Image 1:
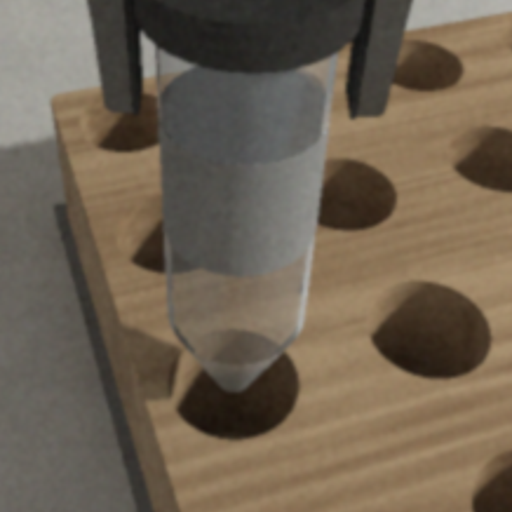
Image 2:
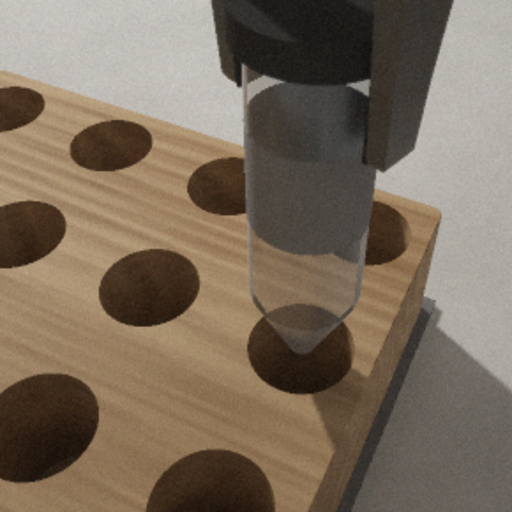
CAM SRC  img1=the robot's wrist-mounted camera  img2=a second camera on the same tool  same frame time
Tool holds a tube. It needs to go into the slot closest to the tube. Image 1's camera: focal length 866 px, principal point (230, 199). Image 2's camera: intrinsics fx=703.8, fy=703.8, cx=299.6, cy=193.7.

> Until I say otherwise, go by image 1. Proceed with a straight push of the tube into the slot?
Yes. It's lined up and straight, so push it straight in.
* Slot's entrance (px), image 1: (233, 381)
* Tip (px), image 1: (233, 379)
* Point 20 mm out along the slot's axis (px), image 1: (235, 327)
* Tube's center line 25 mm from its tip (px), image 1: (236, 309)
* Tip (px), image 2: (302, 343)
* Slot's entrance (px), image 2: (301, 346)
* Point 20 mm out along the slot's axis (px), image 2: (302, 301)
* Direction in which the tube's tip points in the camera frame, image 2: [-0.03, 0.74, 0.68]
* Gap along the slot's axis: 1.4 mm
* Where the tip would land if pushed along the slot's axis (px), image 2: (302, 346)
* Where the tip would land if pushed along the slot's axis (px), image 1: (233, 382)

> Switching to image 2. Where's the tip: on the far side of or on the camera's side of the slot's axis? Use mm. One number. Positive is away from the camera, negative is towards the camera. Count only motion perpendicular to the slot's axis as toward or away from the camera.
0.1
